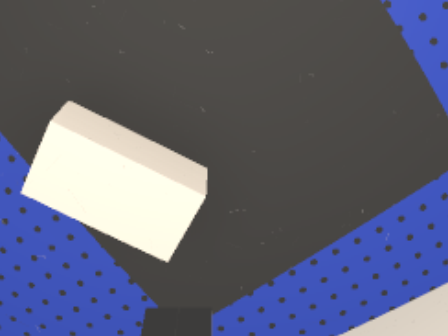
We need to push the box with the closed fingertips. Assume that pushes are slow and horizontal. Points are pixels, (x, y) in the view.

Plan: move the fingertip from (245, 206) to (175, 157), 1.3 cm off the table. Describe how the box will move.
It slides, and turns counterclockwise by about 20° (seen from above).
